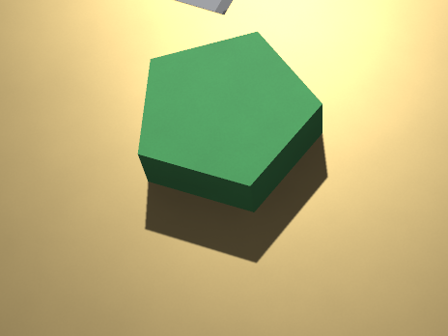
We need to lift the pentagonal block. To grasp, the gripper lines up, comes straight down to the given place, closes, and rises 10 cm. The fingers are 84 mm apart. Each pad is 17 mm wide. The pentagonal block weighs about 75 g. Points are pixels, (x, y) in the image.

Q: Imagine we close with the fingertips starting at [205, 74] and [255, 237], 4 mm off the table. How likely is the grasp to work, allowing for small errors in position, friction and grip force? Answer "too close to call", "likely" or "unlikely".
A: too close to call
